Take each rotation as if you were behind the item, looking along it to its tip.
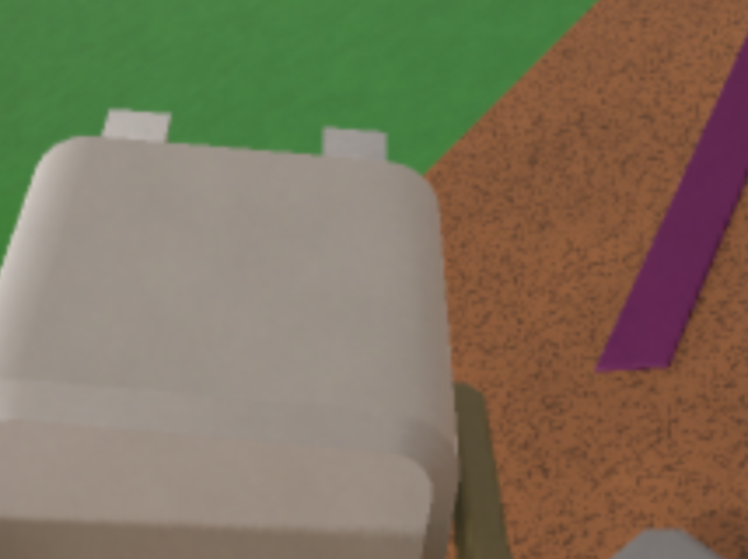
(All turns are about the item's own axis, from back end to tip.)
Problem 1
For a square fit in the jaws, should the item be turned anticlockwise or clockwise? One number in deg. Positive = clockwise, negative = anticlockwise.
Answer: -4
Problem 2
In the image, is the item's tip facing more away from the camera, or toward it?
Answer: Away
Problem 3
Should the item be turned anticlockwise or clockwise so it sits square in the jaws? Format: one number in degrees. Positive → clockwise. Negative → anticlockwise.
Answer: -4
